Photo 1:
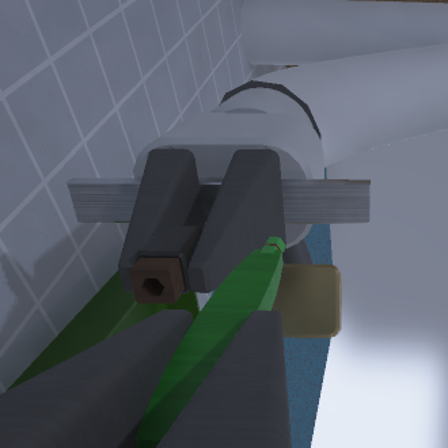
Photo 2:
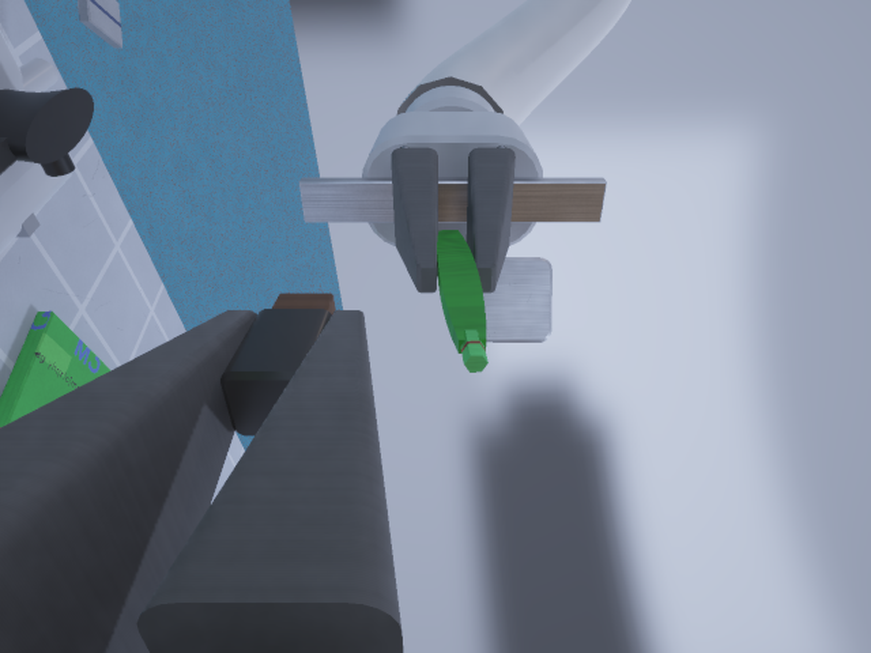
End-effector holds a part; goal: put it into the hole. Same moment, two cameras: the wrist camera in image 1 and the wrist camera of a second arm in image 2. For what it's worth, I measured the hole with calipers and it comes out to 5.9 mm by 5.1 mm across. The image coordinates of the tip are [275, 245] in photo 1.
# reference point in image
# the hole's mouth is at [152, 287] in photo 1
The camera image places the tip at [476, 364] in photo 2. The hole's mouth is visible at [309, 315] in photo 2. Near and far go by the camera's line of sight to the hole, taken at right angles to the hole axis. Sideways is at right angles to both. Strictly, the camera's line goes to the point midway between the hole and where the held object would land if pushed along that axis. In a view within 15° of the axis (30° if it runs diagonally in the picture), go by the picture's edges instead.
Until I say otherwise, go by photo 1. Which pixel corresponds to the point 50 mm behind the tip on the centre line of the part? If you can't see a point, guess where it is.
[203, 373]
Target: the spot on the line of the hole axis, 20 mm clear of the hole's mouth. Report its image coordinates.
[120, 329]
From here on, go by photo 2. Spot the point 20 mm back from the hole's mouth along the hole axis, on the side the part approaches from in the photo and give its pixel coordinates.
[328, 268]
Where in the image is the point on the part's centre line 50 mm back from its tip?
[453, 258]
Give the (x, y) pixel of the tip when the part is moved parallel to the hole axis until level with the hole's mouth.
[476, 365]
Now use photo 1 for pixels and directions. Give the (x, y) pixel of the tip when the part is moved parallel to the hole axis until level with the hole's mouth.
[276, 244]
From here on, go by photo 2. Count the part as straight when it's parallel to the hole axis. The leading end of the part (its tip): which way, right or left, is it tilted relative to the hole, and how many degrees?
Right, 4°
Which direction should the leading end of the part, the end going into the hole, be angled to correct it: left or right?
left
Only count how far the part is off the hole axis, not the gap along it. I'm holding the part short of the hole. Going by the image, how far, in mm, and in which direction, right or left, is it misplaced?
33.4 mm, right
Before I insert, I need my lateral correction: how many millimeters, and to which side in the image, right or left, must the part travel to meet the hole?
33.4 mm, left
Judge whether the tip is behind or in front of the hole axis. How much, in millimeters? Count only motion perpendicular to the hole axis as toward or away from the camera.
behind, 6.4 mm
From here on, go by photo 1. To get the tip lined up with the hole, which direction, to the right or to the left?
left
